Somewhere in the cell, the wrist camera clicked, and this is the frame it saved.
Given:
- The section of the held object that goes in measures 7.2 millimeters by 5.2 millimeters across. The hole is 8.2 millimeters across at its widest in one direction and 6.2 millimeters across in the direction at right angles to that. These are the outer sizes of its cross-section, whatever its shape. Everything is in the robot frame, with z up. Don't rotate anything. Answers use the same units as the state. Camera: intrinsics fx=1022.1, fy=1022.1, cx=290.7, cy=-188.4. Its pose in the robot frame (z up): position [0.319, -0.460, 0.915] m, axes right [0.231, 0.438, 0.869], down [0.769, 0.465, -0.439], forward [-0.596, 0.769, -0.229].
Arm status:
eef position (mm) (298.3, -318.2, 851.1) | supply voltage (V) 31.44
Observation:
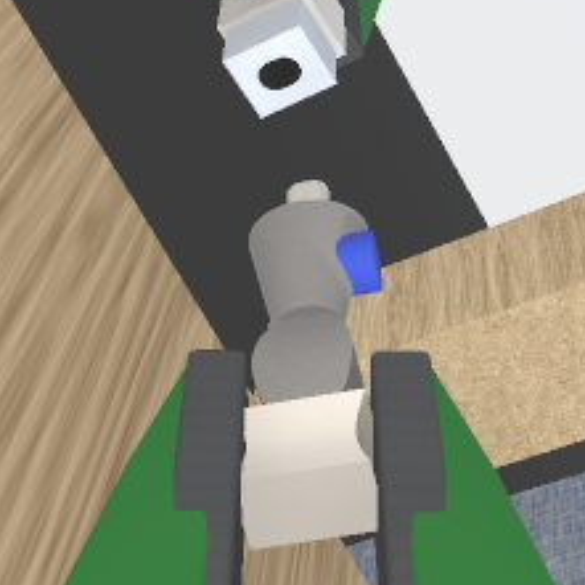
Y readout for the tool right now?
-318.2
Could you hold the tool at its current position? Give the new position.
(298.3, -318.2, 851.1)
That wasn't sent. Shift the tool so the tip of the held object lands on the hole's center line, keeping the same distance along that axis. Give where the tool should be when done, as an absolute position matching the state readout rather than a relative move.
(295.2, -323.0, 847.5)
